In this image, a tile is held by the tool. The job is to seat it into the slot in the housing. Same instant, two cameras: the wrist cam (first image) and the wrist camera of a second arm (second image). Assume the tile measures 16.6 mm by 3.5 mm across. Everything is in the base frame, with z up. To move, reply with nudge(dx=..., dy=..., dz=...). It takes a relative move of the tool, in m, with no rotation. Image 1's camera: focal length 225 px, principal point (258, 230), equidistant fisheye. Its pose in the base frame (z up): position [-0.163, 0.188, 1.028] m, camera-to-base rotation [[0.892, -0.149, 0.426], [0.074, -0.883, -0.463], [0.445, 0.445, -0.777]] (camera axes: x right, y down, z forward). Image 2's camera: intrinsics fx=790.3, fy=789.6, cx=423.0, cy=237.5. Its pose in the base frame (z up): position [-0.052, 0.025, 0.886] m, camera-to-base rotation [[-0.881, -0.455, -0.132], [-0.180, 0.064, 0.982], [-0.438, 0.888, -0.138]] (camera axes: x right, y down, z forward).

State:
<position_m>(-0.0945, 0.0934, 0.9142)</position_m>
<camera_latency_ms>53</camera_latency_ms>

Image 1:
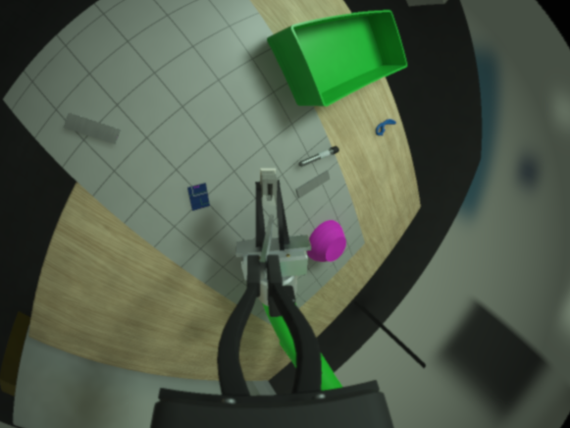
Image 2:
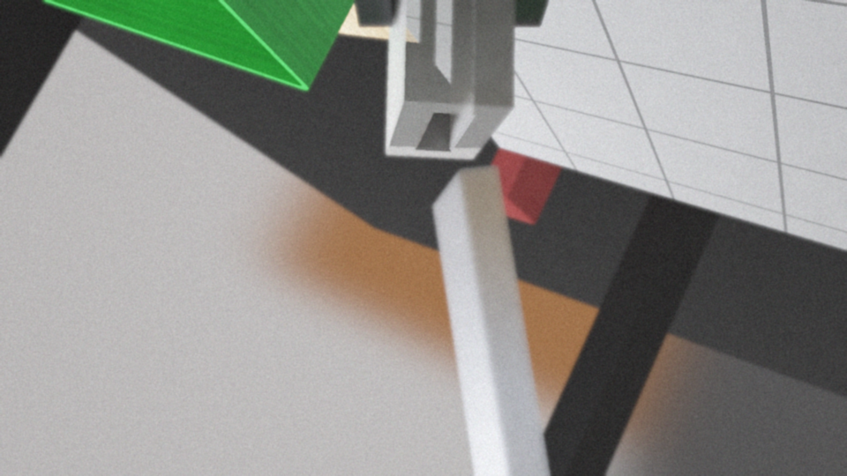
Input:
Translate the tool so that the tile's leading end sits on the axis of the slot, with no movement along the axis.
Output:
nudge(dx=-0.0033, dy=0.0239, dz=0.0003)

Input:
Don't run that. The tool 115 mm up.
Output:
nudge(dx=0.0000, dy=0.0000, dz=0.1150)
